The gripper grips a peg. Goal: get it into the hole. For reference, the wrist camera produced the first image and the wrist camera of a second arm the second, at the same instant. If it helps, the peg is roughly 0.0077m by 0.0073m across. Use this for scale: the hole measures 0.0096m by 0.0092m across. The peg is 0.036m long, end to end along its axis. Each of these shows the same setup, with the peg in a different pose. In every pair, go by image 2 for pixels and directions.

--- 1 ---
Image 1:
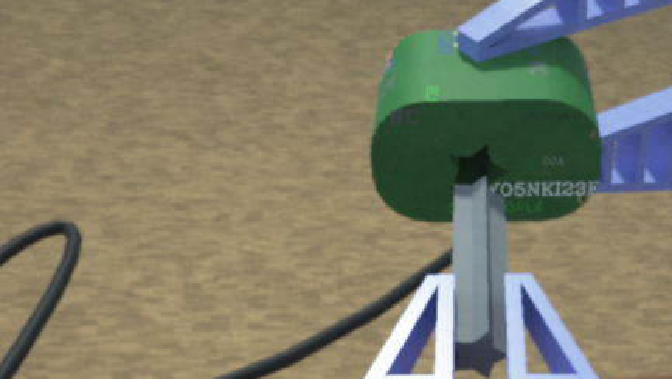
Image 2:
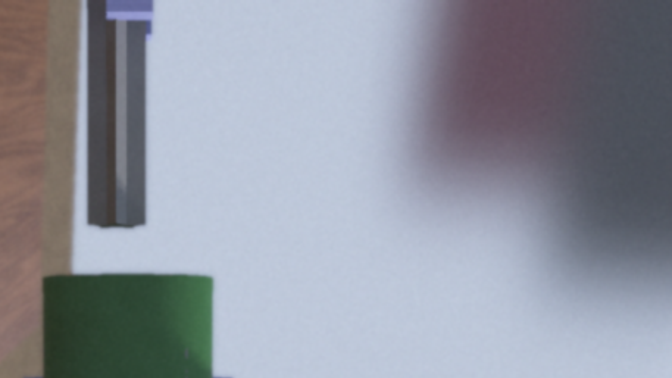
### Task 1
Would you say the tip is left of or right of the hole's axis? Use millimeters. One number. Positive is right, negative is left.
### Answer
0.0
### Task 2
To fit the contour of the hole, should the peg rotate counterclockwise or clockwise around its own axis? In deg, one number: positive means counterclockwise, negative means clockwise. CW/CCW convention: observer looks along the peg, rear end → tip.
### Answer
0.0
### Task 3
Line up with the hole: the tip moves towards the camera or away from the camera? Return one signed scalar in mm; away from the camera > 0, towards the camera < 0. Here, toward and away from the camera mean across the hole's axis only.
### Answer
0.0

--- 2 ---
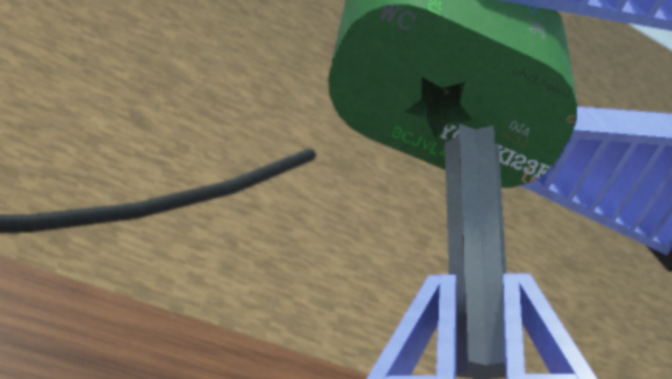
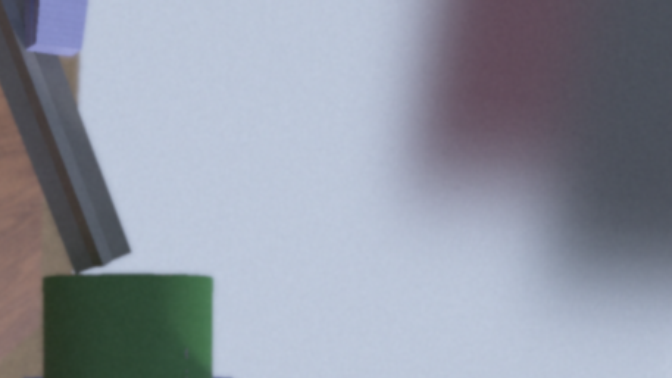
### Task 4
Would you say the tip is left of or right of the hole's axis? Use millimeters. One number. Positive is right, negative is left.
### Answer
-1.7
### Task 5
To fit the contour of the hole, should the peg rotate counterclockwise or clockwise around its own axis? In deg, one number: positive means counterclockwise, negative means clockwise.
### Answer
-0.3
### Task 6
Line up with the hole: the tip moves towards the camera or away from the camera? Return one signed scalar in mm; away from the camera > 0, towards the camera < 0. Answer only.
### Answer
5.8
